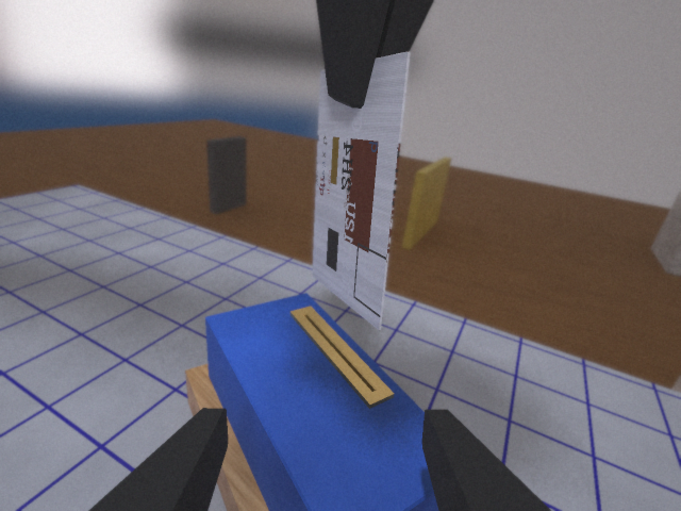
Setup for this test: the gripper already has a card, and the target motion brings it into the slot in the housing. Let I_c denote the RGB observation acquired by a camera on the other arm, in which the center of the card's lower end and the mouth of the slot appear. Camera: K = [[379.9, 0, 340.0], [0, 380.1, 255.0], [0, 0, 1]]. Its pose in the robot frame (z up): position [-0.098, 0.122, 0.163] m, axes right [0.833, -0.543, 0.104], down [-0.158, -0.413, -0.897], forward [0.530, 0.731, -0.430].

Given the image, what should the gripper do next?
Swing the card's back end 3° right and 7° closer to the camera, pivoting on its tip. Twist it 5° counterclockwise, as seen from its back end. Then push it straight in.
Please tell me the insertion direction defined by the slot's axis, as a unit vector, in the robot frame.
[0.00, 0.00, -1.00]
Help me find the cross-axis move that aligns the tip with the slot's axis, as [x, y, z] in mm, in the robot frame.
[0.0, 0.0, 0.0]
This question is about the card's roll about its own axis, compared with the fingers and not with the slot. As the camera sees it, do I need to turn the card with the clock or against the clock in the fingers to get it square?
against
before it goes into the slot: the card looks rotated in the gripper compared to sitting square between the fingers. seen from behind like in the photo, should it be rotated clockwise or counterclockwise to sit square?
counterclockwise
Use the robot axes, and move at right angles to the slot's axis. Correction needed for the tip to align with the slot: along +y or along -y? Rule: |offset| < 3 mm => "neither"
neither
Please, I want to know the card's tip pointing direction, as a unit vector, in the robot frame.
[-0.03, -0.13, -0.99]
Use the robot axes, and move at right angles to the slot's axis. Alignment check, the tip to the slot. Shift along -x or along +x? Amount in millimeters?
0.0 mm
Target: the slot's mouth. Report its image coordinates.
(335, 347)
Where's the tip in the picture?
(341, 299)
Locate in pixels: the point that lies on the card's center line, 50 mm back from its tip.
(350, 173)
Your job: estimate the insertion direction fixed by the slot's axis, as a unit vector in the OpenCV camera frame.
[-0.10, 0.90, 0.43]
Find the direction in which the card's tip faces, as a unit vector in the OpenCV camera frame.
[-0.06, 0.95, 0.31]
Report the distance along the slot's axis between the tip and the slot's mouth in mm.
24.3 mm
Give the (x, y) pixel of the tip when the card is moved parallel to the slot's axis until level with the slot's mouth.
(335, 347)
